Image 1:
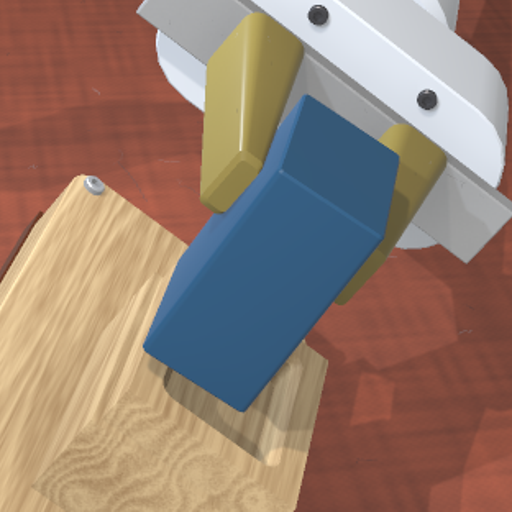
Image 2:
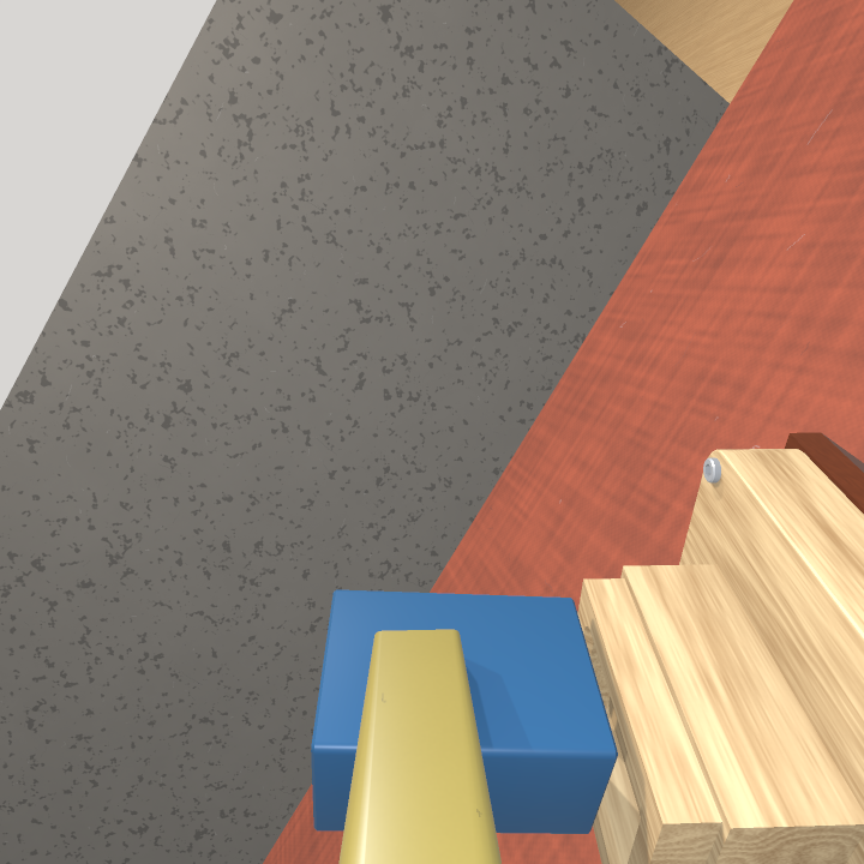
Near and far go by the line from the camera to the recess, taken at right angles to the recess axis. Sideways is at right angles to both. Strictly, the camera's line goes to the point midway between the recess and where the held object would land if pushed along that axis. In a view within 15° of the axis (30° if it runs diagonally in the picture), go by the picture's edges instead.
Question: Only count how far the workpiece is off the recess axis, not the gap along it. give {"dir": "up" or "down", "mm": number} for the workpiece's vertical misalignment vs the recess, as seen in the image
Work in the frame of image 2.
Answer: {"dir": "up", "mm": 7.6}
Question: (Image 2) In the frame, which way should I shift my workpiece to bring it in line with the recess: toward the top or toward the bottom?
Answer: bottom
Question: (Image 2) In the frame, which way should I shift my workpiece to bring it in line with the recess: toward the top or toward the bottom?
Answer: bottom
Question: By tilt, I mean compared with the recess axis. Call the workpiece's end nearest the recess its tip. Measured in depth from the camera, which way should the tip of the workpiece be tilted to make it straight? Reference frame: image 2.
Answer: Toward the camera
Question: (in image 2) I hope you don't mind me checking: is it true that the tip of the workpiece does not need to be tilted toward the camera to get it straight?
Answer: No
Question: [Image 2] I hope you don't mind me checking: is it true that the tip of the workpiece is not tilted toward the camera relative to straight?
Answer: Yes
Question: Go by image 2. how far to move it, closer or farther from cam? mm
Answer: farther, 8.1 mm
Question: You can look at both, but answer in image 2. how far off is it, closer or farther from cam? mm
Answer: closer, 8.1 mm
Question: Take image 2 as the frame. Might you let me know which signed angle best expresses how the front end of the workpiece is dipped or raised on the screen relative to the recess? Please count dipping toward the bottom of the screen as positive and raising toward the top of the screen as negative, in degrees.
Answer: +2°
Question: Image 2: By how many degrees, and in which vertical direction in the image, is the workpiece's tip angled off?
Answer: 2° down
